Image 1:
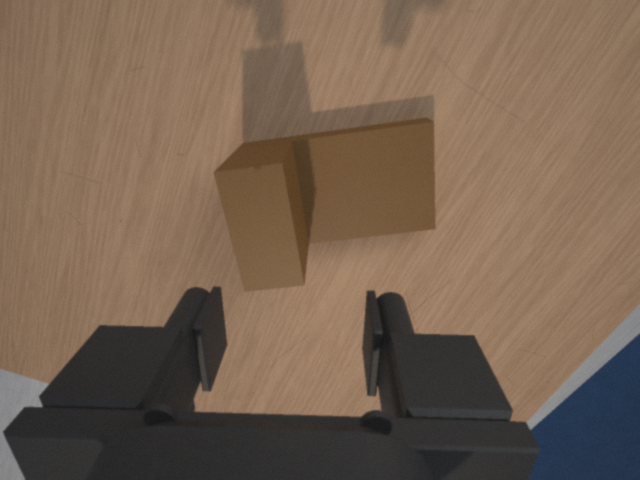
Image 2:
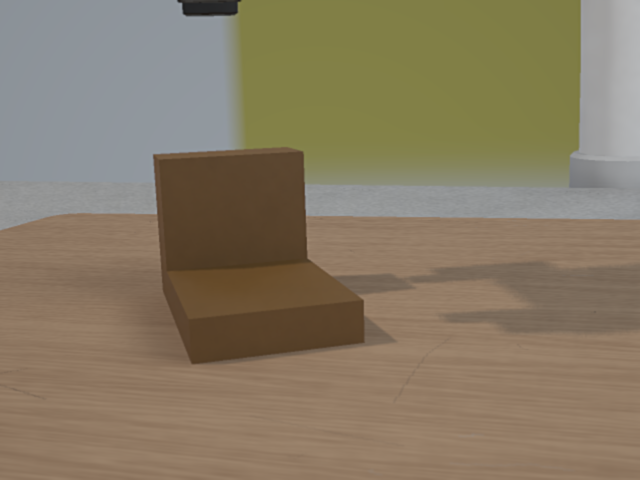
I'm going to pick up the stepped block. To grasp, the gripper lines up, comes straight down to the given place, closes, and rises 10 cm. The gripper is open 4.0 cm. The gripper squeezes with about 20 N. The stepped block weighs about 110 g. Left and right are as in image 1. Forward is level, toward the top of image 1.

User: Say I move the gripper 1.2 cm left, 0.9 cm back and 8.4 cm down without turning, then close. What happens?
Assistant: It's held firmly, and lifts cleanly.

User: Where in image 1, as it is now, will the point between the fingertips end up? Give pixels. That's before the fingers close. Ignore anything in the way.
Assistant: (285, 229)
